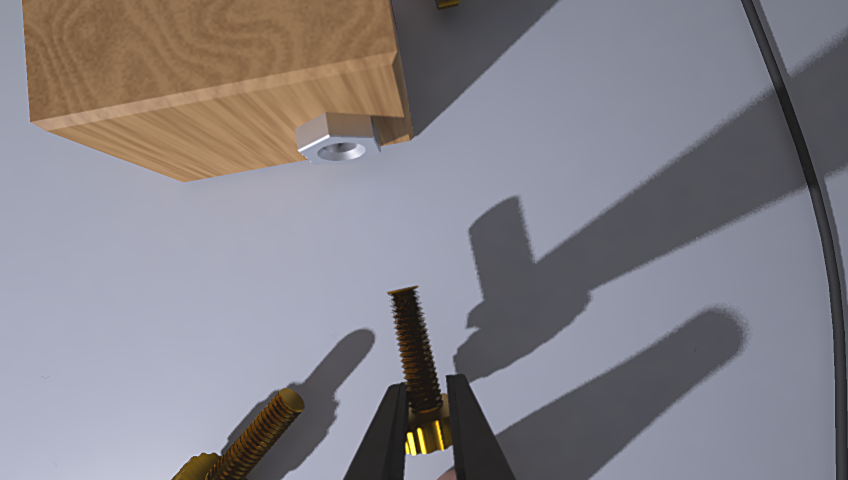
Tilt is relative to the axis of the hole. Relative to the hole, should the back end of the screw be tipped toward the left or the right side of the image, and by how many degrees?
Toward the left side, 3 degrees

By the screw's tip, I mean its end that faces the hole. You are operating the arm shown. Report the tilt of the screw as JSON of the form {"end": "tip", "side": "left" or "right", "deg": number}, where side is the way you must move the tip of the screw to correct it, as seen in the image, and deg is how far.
{"end": "tip", "side": "right", "deg": 3}

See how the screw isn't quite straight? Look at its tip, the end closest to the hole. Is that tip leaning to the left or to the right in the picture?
Left

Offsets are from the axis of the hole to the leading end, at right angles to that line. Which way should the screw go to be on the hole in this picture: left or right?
left

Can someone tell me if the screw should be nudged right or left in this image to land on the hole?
It should be nudged left.

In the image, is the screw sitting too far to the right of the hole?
Yes
